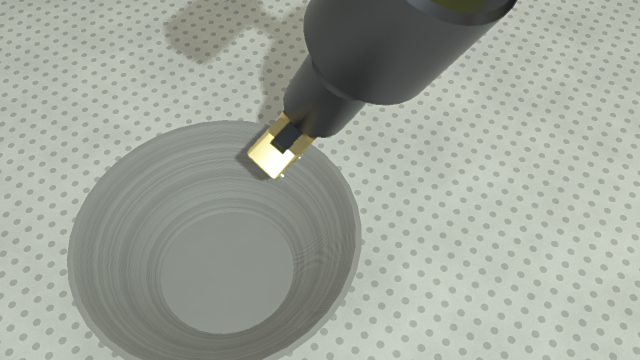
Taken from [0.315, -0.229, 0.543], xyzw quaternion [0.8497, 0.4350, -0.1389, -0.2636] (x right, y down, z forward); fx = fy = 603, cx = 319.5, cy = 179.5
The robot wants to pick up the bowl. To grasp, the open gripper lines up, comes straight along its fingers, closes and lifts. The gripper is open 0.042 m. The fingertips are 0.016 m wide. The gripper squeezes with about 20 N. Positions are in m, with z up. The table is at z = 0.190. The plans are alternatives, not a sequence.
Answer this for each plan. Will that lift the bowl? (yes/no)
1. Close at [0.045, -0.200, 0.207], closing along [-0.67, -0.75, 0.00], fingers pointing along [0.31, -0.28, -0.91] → no
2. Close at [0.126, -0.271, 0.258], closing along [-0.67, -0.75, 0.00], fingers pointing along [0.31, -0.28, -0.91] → no
